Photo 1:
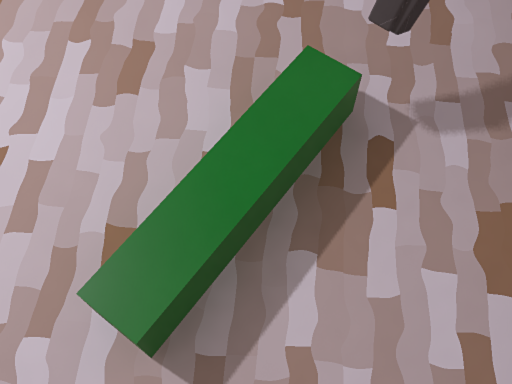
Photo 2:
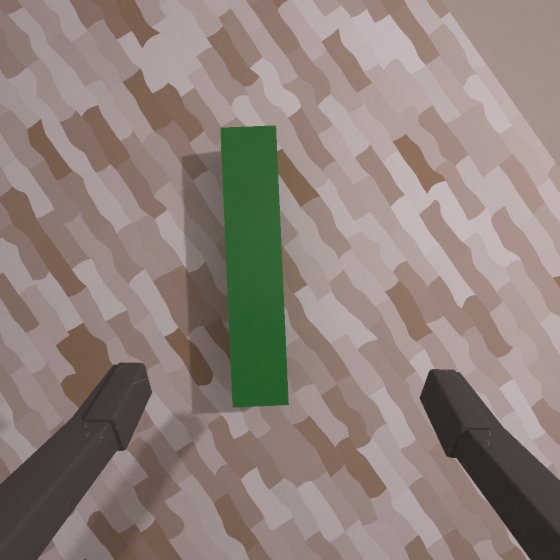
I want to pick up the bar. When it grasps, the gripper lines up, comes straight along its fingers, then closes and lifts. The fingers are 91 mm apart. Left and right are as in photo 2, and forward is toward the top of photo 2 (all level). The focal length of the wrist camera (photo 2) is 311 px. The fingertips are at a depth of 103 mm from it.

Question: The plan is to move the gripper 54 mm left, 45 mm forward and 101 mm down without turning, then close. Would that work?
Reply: No.
